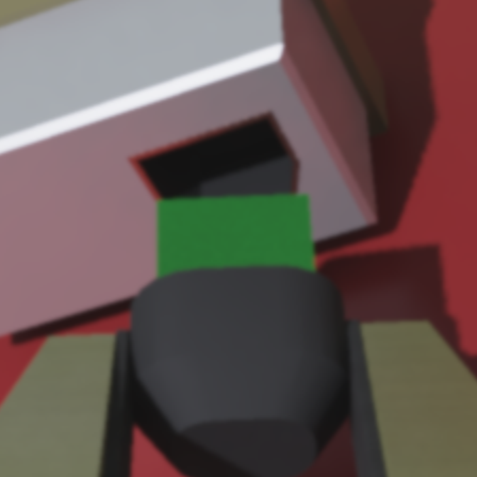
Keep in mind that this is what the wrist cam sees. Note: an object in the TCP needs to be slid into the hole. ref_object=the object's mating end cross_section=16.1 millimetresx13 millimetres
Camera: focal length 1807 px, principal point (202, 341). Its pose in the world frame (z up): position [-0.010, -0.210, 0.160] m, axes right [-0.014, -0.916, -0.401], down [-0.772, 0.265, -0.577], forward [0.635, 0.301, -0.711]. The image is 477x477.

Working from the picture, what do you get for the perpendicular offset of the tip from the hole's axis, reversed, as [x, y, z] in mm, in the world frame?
[0.0, 3.2, -5.6]
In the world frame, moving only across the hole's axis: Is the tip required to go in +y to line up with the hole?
yes
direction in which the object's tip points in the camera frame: [-0.02, -0.79, 0.61]
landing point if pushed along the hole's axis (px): (230, 136)
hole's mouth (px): (223, 176)
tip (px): (234, 235)
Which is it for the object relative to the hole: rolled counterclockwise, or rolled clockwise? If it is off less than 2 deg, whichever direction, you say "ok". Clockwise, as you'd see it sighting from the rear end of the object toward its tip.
clockwise
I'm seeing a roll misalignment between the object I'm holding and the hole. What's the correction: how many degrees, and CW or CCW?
21° CCW
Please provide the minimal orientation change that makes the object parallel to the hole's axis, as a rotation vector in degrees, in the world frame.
[0, 2, 0]
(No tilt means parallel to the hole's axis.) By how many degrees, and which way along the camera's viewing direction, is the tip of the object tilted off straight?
2° toward the camera
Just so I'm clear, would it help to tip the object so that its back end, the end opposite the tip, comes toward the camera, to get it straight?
Yes
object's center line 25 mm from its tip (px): (241, 425)
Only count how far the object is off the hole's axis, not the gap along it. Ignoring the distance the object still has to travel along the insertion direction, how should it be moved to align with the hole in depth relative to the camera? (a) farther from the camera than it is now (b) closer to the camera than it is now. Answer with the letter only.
a
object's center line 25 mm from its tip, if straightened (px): (240, 420)
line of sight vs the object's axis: 49 deg
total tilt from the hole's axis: 2 deg
